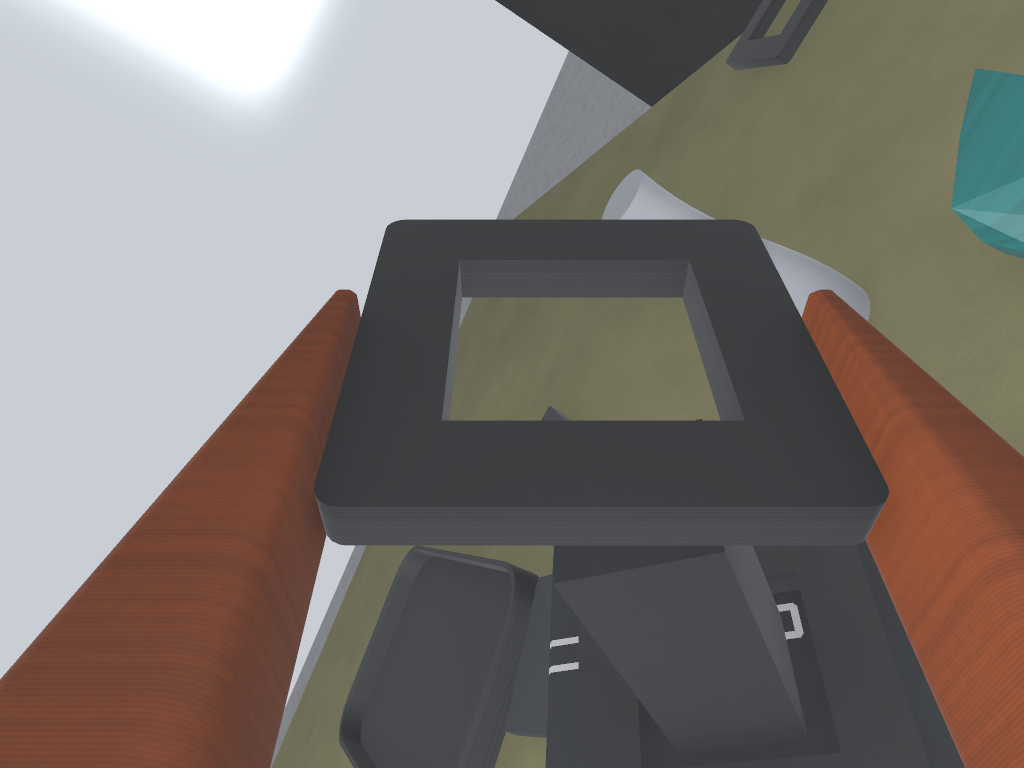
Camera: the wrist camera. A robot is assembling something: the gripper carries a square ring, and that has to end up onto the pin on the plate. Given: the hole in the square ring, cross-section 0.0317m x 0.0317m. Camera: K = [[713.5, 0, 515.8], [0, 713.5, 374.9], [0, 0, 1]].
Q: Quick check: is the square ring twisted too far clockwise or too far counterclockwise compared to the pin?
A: counterclockwise

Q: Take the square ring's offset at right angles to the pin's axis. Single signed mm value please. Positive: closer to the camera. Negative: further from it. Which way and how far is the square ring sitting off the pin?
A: -6.7

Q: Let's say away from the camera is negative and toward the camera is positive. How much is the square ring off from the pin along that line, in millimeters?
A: -6.7 mm

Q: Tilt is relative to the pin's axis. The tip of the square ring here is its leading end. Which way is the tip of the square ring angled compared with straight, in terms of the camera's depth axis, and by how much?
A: Away from the camera, 7°

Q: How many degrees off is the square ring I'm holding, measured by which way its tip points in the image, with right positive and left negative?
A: -24°
